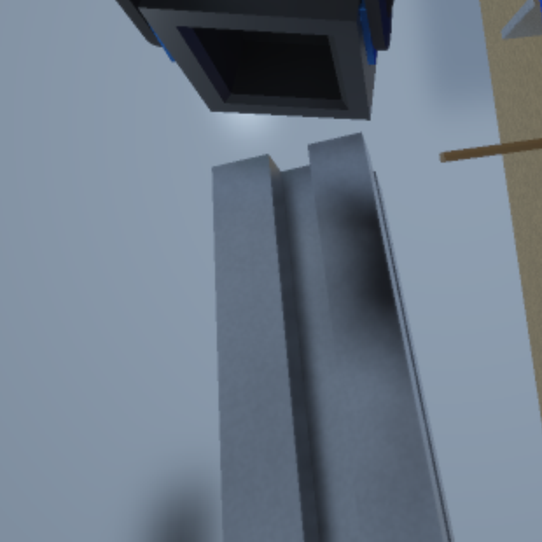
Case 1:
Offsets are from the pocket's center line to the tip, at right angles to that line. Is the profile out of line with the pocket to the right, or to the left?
right
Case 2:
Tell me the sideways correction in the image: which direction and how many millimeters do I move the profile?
Left, 12.1 mm
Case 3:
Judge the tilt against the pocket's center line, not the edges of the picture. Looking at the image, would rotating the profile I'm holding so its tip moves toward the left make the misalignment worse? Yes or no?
Yes
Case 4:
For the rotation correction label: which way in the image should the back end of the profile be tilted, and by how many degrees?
Left, 14°
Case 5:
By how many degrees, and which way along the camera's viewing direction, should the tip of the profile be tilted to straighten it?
8° toward the camera
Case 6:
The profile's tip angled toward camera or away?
away
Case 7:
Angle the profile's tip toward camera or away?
toward
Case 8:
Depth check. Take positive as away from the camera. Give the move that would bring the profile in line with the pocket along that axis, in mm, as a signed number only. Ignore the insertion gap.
+4.4
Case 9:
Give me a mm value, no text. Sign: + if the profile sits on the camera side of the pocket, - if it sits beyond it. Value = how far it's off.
4.4
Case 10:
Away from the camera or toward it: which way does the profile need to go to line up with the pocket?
away
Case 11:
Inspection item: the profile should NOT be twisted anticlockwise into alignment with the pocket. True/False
True
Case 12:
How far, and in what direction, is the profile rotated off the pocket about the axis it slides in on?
5 degrees counterclockwise
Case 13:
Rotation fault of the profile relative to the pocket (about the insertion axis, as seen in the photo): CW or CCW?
CCW
